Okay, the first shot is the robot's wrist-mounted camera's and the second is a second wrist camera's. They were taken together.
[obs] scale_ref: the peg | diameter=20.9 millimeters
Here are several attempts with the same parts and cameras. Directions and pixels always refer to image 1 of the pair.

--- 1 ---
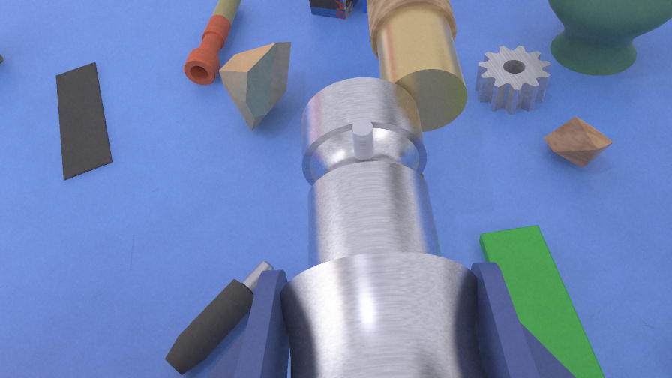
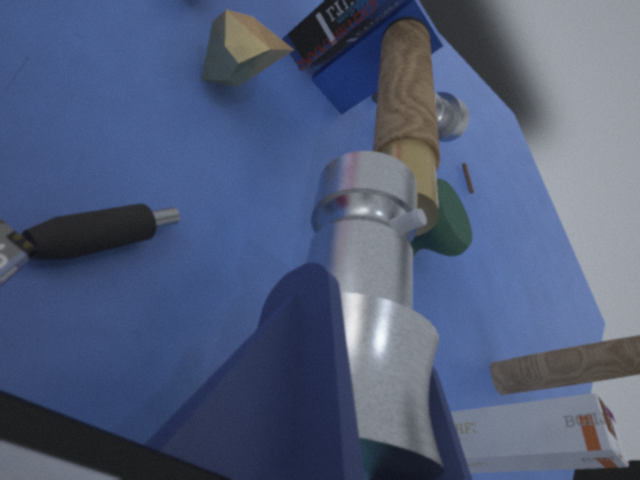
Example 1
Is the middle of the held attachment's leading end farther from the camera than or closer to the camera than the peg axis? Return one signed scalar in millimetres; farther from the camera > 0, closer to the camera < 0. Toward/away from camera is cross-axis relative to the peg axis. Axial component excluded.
2.3
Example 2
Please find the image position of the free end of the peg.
[425, 102]

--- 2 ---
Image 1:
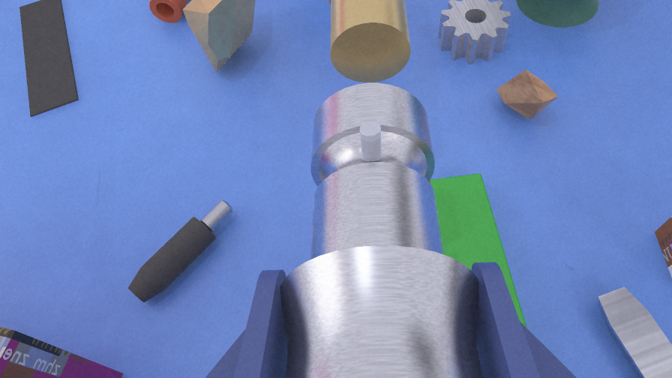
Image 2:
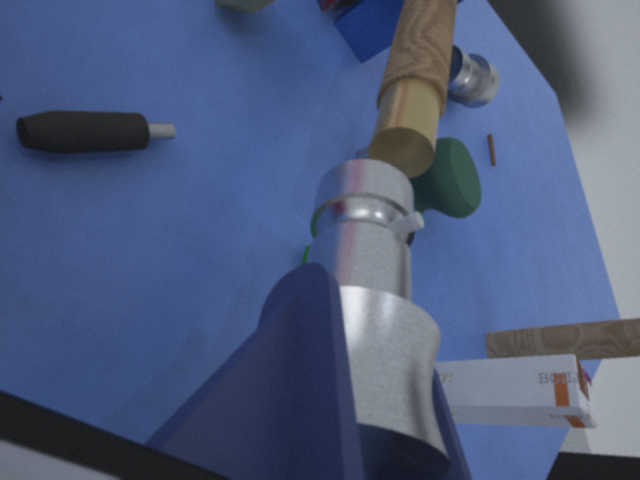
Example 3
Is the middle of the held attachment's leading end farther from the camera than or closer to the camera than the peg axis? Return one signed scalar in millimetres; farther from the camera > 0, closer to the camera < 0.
10.0
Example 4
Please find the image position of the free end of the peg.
[370, 54]
